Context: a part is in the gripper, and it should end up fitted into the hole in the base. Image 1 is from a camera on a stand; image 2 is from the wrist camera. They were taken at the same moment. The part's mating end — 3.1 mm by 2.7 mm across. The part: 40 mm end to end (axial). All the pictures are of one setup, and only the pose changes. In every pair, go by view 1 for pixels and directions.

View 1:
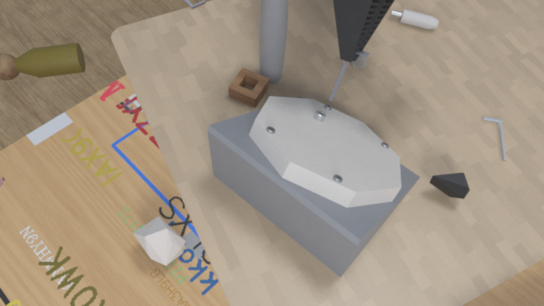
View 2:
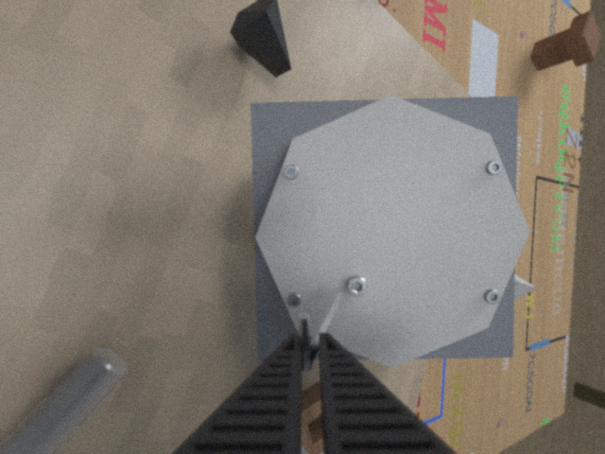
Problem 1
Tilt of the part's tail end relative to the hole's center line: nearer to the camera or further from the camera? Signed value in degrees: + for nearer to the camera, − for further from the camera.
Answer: -22
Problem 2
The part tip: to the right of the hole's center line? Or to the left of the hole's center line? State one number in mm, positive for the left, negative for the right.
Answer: -2
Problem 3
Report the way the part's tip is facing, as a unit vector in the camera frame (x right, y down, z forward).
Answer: [-0.38, 0.92, 0.14]

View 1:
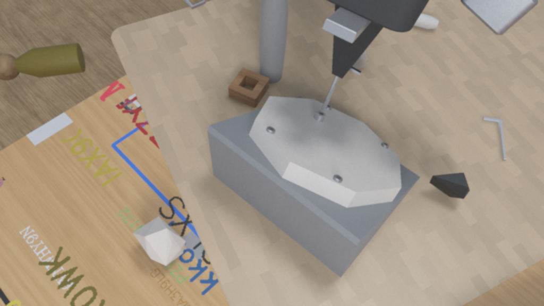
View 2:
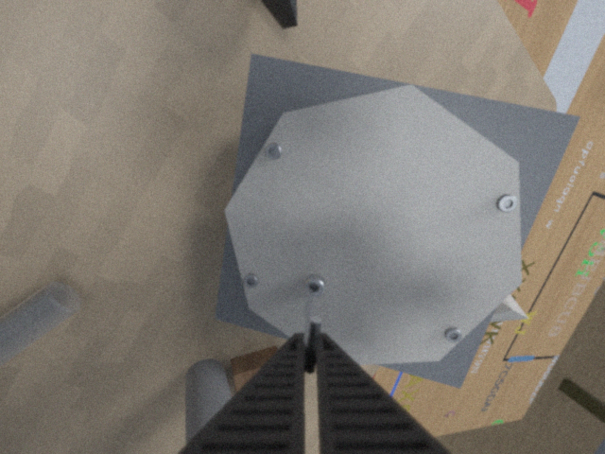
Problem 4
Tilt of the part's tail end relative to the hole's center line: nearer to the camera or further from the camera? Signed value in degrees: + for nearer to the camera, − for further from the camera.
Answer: 8
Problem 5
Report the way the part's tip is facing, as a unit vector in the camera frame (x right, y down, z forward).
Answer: [-0.29, 0.73, 0.61]

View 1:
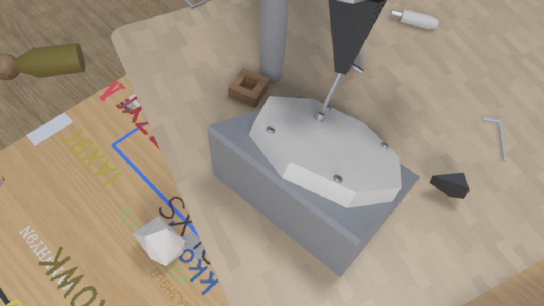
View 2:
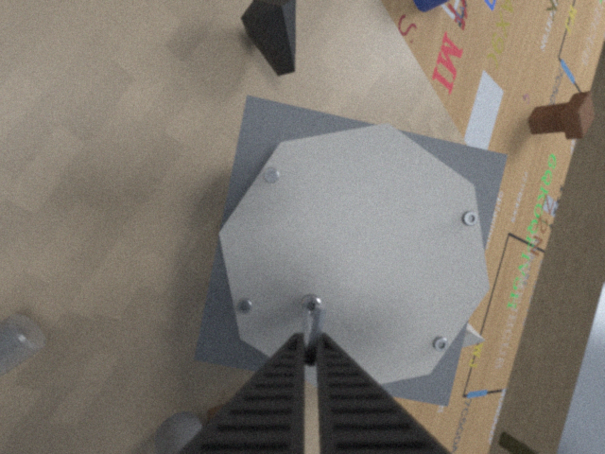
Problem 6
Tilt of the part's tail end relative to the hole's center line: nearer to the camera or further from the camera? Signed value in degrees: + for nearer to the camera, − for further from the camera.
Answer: -1
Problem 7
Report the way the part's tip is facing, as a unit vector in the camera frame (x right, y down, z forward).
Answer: [-0.38, 0.79, 0.49]

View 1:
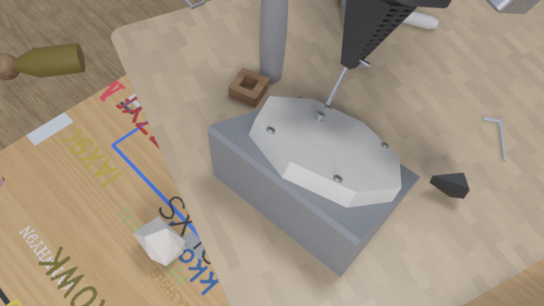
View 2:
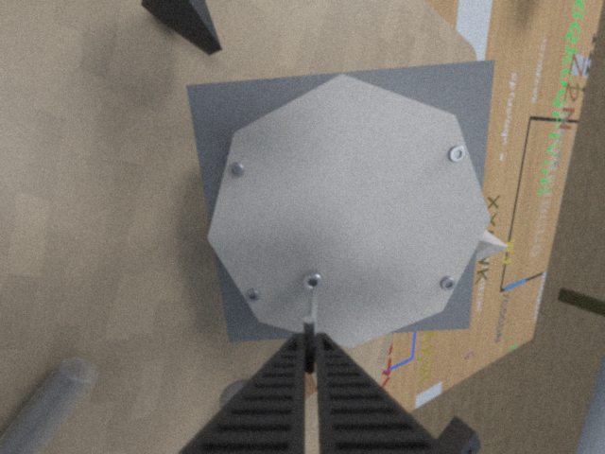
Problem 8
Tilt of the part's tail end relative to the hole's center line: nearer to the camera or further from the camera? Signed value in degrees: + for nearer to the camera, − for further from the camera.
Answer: -2
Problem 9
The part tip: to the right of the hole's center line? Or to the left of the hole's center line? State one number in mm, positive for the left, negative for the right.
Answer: -1
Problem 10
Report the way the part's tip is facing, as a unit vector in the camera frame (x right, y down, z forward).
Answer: [-0.39, 0.80, 0.46]

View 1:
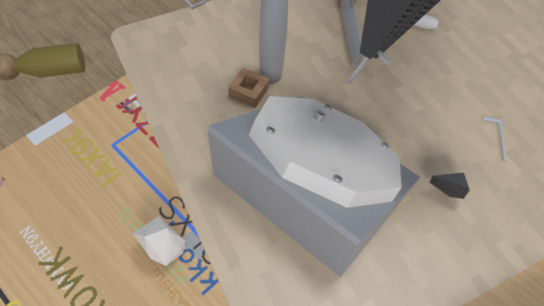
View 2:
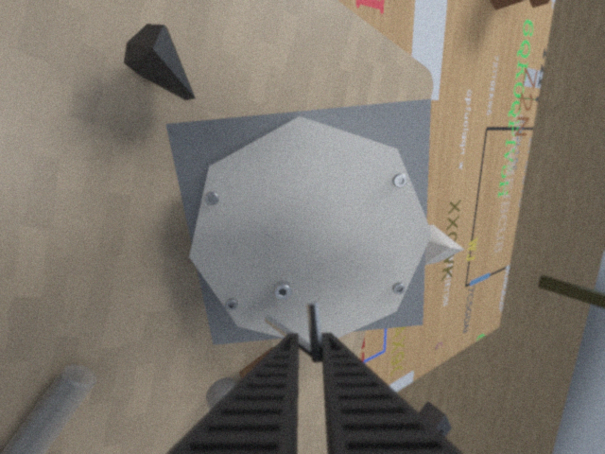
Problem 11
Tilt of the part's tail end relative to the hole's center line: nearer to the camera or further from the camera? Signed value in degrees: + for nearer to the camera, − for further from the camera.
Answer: 30
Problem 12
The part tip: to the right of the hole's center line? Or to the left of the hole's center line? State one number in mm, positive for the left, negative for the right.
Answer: -7
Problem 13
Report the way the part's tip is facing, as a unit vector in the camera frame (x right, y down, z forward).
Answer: [-0.30, 0.42, 0.86]

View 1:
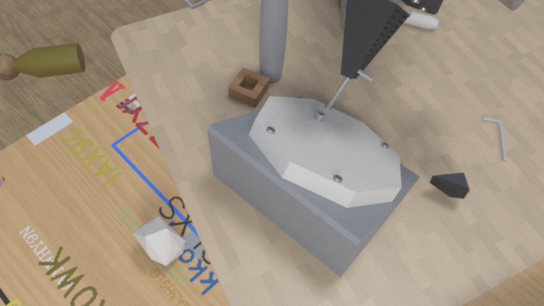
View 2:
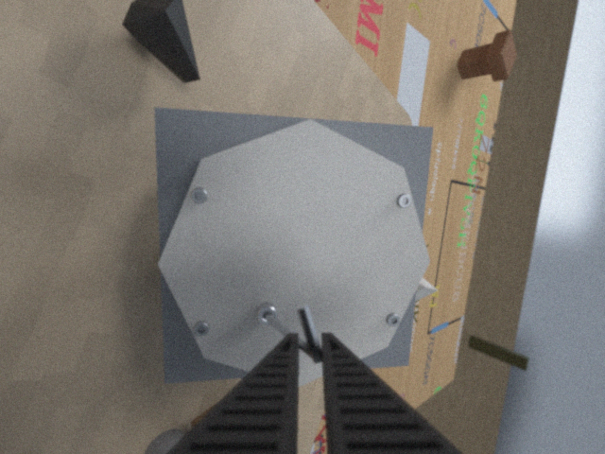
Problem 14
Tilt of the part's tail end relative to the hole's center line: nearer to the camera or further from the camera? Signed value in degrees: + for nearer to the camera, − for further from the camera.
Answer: 17
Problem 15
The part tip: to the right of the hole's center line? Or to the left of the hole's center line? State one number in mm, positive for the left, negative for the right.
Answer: -2
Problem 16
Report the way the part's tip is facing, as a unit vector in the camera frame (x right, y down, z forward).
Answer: [-0.36, 0.58, 0.73]
